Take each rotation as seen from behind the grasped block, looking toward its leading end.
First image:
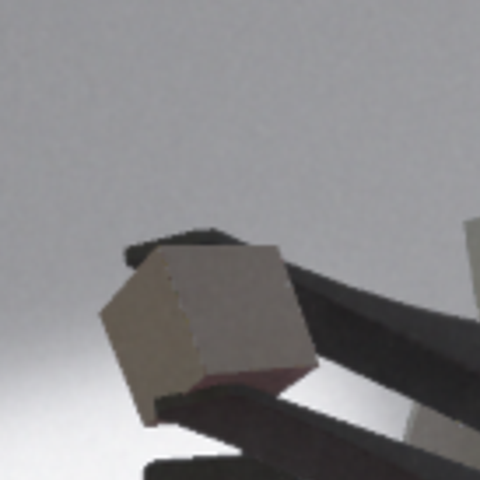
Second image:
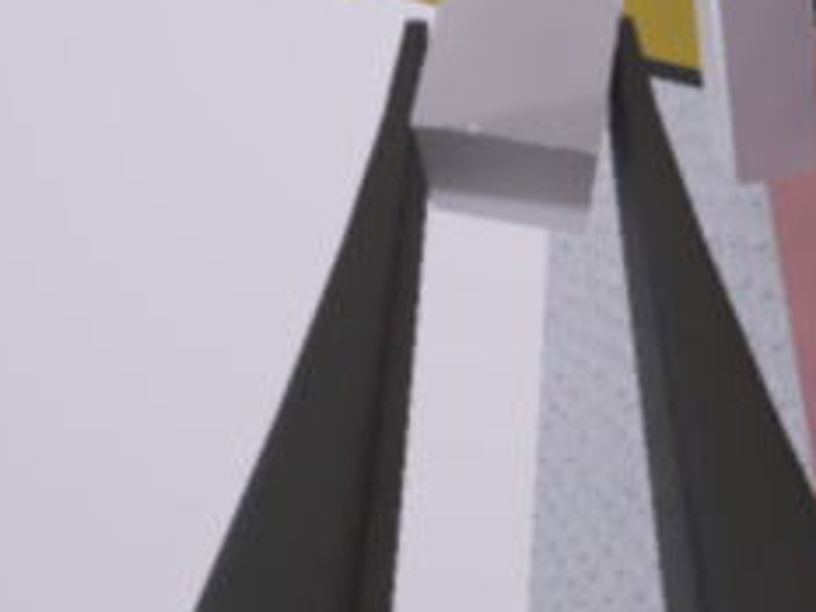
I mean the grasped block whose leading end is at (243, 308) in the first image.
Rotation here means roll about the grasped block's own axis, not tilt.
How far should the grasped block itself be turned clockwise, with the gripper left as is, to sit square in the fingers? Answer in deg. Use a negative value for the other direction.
-11

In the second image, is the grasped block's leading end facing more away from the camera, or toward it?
away

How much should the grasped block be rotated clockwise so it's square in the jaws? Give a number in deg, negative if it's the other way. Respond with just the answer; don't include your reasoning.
-11
